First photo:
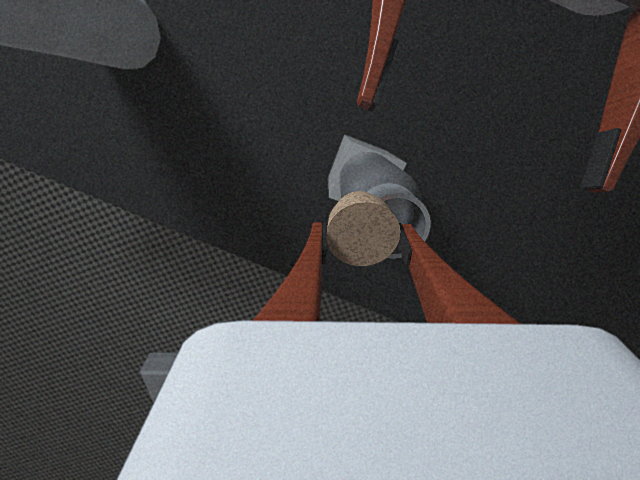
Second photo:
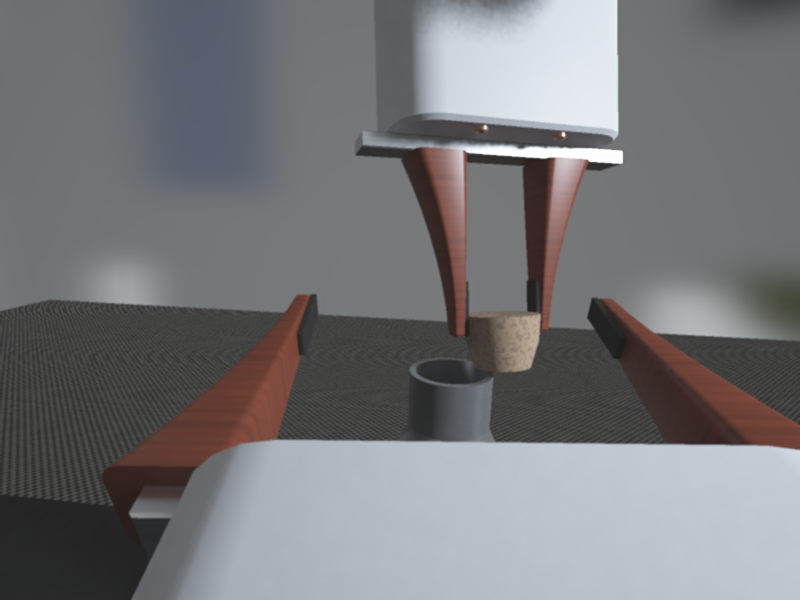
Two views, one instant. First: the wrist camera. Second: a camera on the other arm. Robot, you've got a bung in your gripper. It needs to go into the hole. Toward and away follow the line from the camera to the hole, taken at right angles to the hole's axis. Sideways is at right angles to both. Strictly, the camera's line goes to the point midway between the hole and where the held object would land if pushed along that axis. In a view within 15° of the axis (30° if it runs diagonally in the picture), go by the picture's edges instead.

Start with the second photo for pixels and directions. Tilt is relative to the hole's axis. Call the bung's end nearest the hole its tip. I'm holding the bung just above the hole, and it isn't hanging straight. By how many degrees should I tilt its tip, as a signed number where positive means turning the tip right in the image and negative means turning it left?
-5°

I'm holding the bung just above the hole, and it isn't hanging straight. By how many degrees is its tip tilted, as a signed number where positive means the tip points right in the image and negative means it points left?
5°

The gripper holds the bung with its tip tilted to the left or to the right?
The tip is tilted to the right.

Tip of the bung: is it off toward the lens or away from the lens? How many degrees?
Toward the lens, 8°

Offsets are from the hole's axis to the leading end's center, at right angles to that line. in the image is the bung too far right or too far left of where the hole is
too far right

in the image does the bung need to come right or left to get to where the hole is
left
